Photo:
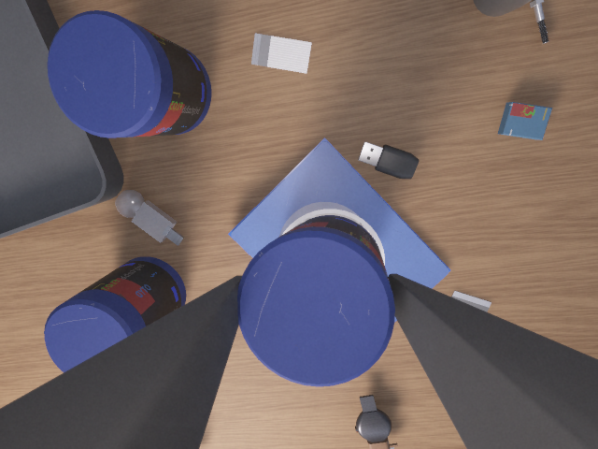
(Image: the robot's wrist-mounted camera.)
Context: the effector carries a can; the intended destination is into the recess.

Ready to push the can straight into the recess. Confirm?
Not yet. Tilt the can's rear end 8° to the right and 6° further from the camera, pivoting on its leading end. Then push it straight in.
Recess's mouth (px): (329, 264)
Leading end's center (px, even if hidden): (330, 266)
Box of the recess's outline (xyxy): [278, 213, 380, 313]
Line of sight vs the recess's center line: 16°
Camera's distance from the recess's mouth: 20.1 cm
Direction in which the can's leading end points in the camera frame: [0.16, -0.09, 0.98]
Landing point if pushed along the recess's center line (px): (329, 263)
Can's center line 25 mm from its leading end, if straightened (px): (334, 280)
